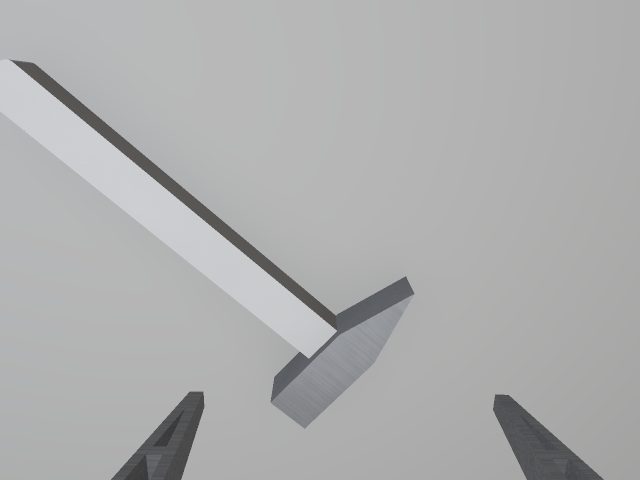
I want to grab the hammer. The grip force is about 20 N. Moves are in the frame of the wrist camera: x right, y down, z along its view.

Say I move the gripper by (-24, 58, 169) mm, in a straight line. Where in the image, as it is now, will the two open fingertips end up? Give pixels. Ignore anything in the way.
(230, 402) and (358, 403)

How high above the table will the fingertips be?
22 mm

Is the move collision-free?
Yes

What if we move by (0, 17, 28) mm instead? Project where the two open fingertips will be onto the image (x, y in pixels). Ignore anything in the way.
(224, 422) and (463, 424)

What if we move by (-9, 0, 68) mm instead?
(222, 345) and (414, 347)

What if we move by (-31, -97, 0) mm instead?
(94, 49) and (384, 54)
